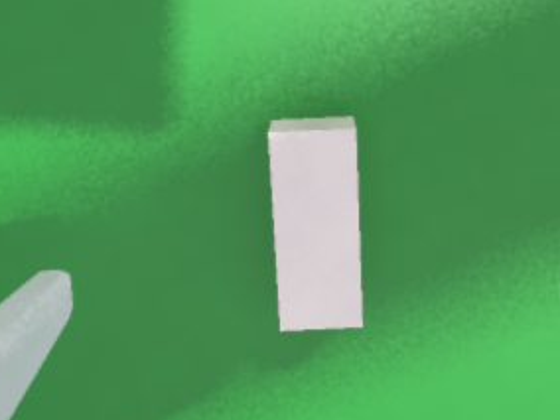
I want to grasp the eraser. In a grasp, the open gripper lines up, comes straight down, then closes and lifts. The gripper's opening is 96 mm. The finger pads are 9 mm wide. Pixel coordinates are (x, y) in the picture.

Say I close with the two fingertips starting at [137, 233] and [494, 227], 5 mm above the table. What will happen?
It's held firmly, and lifts cleanly.
